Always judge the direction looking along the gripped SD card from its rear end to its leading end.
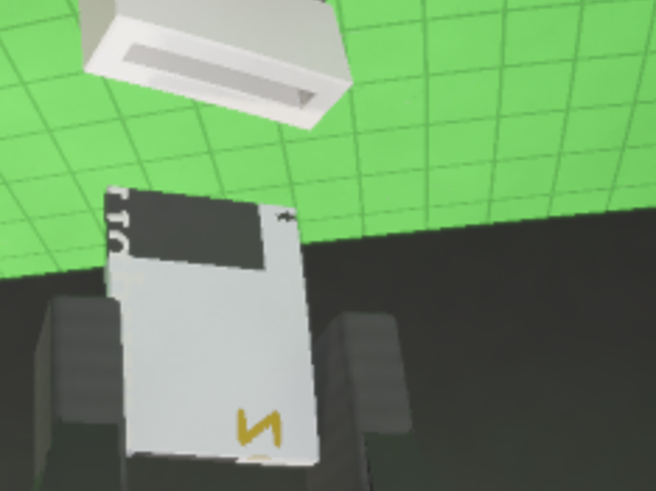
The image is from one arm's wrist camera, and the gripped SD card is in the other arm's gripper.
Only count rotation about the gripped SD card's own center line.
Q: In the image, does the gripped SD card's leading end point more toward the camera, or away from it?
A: away
